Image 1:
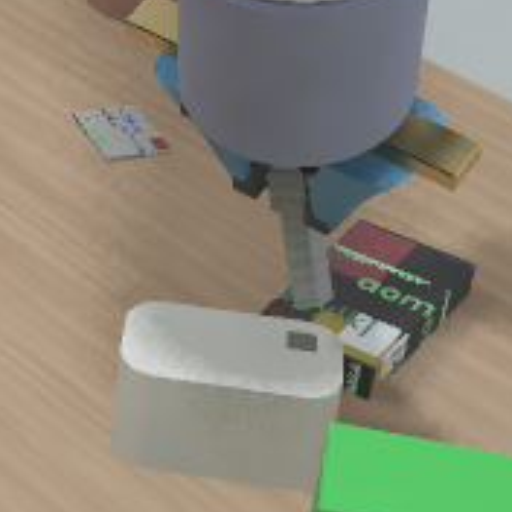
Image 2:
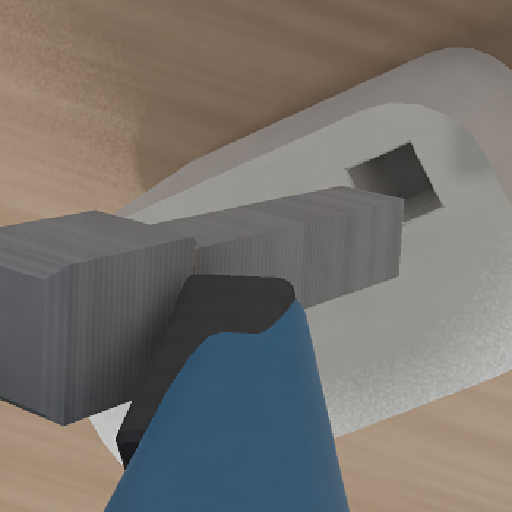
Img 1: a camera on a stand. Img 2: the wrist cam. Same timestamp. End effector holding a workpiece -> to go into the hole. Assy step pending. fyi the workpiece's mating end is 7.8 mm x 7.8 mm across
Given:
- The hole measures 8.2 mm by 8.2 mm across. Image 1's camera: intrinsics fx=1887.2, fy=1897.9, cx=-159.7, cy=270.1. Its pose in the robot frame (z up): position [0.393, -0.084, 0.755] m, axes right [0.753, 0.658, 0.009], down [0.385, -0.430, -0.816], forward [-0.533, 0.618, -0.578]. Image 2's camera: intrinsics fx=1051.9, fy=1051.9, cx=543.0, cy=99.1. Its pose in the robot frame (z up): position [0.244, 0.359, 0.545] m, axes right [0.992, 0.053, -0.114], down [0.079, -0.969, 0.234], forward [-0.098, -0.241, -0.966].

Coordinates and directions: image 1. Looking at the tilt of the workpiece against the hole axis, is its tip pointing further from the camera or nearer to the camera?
Nearer
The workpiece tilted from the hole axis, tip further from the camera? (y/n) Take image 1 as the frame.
No
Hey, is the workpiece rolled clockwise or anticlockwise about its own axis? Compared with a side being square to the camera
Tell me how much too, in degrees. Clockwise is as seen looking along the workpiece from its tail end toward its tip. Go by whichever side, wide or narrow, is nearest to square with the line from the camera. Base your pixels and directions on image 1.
Can't tell exactly from this view: probably between 53° clockwise and 12° clockwise. I'd look again from closer, or from another side.
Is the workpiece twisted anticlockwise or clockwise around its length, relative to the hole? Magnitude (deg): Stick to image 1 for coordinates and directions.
Clockwise, 28°
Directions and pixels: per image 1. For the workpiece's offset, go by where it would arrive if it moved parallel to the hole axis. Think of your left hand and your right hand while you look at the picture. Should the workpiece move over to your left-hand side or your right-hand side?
It should move over to the left-hand side.
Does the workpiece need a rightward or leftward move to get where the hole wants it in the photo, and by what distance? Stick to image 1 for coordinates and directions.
Leftward, 1 mm
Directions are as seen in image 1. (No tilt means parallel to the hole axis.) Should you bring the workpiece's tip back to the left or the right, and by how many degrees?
The left, 18°
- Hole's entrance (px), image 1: (302, 341)
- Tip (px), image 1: (313, 302)
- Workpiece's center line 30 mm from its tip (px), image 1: (298, 197)
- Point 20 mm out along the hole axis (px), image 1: (313, 282)
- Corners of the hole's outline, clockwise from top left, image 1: (287, 330), (317, 334), (317, 351), (287, 347)
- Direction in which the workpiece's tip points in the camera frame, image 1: [0.20, 0.95, 0.24]
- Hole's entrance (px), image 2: (394, 189)
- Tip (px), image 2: (369, 230)
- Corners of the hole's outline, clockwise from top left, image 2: (346, 170), (409, 142), (442, 207), (379, 234)
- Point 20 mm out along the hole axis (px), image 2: (341, 256)
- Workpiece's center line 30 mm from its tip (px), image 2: (118, 298)
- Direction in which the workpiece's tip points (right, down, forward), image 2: [0.48, -0.06, 0.87]
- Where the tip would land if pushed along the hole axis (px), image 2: (403, 187)
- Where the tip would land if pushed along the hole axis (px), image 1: (306, 342)
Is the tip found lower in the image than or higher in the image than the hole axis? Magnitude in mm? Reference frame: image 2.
0 mm
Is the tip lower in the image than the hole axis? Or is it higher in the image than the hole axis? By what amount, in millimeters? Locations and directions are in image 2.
0 mm
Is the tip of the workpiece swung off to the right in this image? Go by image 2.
Yes.
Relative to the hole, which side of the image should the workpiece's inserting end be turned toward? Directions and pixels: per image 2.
Left
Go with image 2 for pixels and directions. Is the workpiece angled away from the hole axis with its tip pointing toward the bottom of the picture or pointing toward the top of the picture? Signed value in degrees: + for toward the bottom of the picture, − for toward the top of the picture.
8
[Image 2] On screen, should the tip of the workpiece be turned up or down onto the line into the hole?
up
